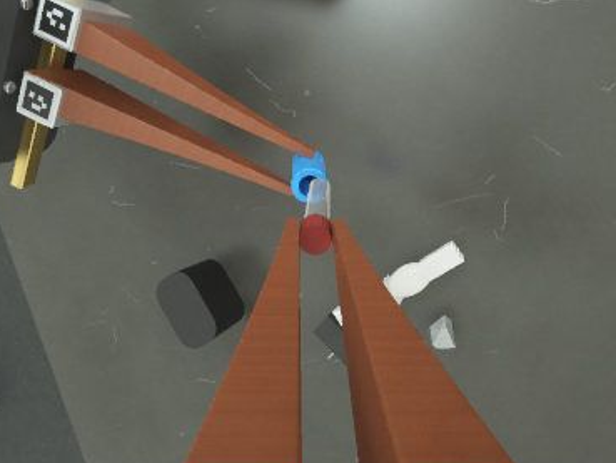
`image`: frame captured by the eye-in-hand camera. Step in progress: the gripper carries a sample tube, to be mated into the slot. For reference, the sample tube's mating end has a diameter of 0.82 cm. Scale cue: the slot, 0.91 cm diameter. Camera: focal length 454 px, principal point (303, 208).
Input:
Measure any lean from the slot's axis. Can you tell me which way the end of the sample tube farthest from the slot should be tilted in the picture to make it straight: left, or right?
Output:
Right
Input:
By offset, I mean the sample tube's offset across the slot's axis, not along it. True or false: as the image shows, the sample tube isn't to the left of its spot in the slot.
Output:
True
